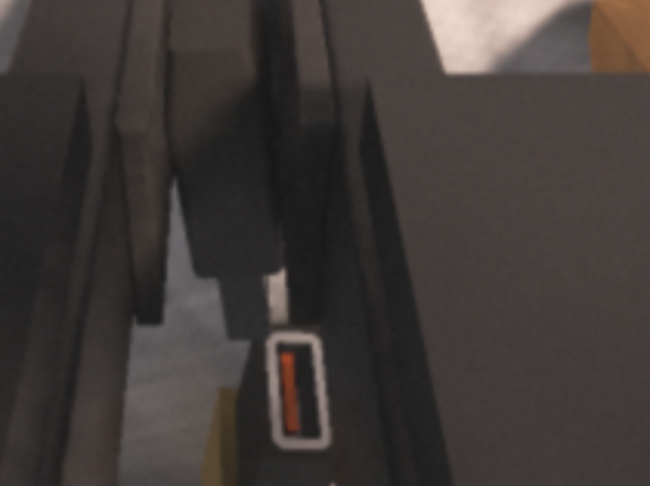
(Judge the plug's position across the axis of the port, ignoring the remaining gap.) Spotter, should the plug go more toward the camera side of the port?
No
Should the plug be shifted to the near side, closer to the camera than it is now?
No
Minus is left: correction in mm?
9 mm
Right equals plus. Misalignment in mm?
-9 mm
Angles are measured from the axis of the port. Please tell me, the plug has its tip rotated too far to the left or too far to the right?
Too far to the right.
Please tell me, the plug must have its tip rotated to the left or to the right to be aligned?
To the left.
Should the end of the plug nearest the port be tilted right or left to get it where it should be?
left
